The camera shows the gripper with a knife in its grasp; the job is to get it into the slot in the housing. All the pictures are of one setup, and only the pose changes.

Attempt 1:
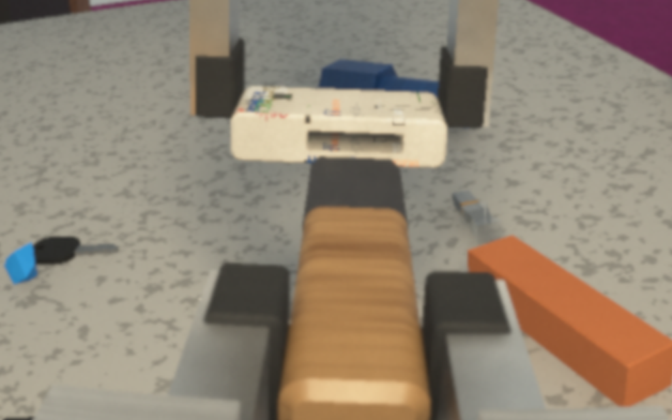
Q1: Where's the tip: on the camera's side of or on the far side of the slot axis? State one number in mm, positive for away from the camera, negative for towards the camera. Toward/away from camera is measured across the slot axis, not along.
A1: 0
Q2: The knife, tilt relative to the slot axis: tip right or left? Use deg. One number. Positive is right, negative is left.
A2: 0
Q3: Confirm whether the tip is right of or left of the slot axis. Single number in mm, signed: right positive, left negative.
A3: 0
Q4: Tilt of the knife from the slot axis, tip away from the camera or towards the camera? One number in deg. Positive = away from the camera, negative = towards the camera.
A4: 0
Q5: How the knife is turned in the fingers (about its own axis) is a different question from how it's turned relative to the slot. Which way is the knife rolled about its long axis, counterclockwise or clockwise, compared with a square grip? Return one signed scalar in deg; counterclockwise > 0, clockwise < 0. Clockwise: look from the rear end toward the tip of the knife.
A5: 0
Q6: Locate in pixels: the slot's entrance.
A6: [355, 142]
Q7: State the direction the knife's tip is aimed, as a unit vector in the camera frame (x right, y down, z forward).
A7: [0.04, -0.24, 0.97]

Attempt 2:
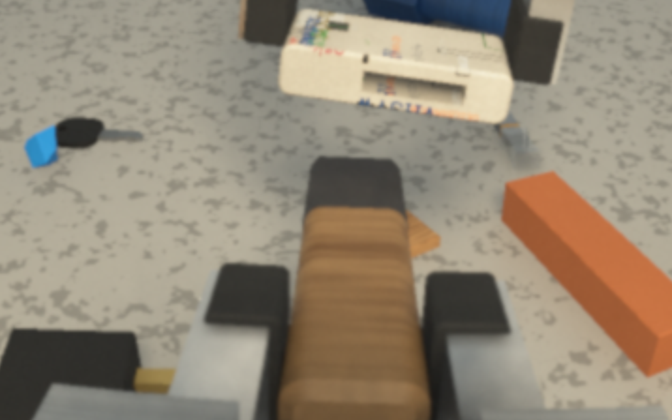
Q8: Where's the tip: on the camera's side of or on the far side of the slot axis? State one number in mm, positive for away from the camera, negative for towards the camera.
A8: 17
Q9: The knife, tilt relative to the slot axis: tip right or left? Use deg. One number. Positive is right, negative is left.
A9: -3
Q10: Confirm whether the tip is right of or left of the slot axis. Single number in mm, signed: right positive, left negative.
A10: -12
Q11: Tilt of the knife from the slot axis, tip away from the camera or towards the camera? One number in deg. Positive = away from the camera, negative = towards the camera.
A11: 9
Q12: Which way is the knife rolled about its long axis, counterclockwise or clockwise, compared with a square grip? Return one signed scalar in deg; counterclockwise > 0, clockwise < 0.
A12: 0
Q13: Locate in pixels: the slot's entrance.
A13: [413, 88]
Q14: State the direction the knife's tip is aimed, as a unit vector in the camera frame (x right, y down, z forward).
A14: [0.04, -0.24, 0.97]

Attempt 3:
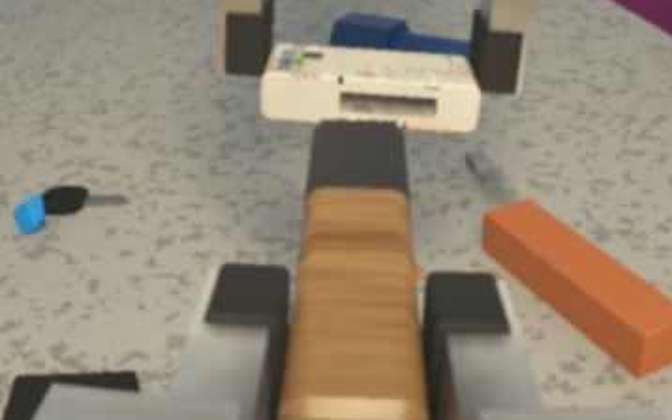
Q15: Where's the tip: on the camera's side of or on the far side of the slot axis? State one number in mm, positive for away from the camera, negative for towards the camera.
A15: -1
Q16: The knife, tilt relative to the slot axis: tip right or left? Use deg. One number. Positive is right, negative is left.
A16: 0
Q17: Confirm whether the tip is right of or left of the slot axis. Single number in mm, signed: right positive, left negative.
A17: -7
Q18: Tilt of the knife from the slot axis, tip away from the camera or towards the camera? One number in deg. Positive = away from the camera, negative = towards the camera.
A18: -3
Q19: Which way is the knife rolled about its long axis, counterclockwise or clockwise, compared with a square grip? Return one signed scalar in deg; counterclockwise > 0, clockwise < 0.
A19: 0
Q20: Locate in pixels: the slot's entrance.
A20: [387, 105]
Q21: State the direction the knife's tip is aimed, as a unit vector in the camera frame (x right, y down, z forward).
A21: [0.05, -0.35, 0.94]

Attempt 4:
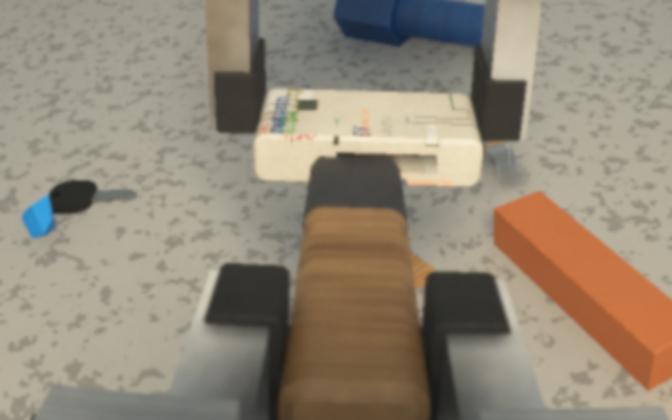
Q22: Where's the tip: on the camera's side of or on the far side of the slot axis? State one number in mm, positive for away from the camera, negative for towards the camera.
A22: -1
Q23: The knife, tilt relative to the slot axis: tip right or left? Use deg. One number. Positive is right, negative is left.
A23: -1
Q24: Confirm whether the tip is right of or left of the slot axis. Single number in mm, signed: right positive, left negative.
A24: -7
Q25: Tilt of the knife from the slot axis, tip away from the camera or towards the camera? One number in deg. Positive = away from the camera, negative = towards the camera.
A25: 10
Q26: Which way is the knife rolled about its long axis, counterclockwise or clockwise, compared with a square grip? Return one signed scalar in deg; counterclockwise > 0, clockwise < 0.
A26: 0
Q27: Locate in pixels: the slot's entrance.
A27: [386, 163]
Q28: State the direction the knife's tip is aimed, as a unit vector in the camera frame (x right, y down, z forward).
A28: [0.04, -0.24, 0.97]

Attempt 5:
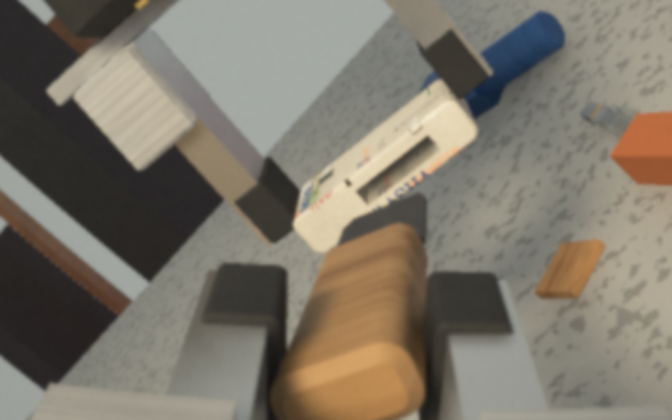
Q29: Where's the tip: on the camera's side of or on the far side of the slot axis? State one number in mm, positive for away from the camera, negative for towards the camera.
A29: 3
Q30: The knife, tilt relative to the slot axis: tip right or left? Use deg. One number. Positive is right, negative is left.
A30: 3
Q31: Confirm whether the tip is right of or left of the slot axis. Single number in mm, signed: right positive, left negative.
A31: -3
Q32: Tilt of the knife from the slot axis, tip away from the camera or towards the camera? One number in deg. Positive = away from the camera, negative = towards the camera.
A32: 7
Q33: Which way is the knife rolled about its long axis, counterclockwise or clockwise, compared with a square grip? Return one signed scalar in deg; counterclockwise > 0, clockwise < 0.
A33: 26
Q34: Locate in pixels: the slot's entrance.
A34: [397, 170]
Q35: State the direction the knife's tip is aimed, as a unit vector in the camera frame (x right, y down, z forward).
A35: [0.13, -0.10, 0.99]

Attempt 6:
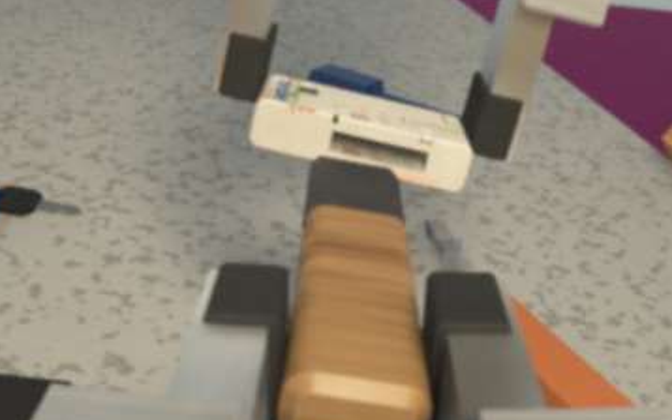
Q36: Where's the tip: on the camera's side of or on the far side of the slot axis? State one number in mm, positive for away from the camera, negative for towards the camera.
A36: 1
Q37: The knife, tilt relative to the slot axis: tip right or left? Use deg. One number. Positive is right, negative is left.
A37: 0
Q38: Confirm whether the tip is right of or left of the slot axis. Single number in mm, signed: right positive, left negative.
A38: -6
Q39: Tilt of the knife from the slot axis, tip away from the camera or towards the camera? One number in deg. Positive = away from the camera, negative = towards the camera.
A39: 0
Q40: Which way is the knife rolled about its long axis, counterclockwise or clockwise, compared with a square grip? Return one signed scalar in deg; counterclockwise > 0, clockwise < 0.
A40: -9
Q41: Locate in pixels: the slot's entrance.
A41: [378, 151]
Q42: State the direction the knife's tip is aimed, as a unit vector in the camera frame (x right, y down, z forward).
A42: [0.04, -0.23, 0.97]

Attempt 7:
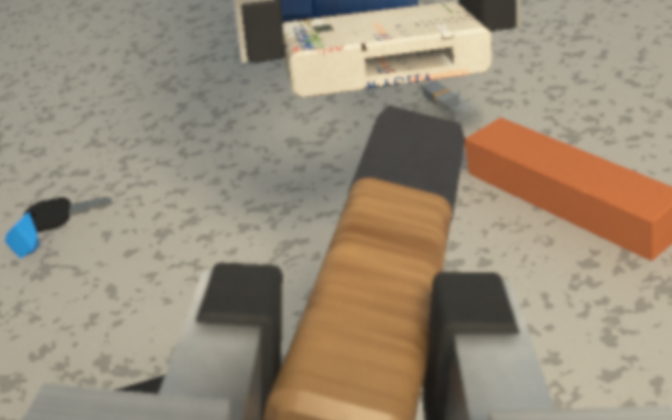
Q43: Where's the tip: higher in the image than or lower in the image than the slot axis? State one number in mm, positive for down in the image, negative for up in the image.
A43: 2
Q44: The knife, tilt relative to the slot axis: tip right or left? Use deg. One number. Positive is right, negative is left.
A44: 21
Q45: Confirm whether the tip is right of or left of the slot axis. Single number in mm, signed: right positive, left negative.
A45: -4
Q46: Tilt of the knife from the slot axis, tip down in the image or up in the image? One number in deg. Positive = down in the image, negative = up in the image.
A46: -2
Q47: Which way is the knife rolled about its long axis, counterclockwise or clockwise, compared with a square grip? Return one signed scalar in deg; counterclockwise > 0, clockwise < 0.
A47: -9
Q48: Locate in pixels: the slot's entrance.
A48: [409, 61]
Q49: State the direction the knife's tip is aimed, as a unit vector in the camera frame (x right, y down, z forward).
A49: [0.22, -0.37, 0.91]

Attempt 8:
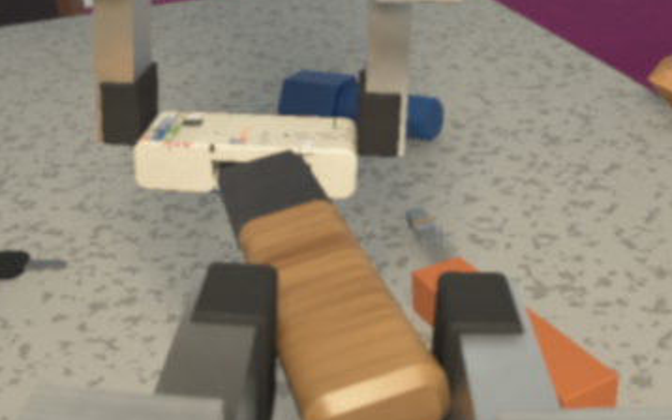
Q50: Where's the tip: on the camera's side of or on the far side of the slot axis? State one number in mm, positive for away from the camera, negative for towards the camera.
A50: -4
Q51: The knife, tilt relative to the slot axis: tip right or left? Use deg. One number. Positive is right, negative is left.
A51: -14
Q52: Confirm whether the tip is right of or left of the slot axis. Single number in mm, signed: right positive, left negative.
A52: -2
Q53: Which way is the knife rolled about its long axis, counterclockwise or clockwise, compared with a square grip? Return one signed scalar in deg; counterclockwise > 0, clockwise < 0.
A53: 15
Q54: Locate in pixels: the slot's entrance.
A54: [261, 172]
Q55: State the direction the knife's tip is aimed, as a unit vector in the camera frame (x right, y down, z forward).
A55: [-0.22, -0.24, 0.95]
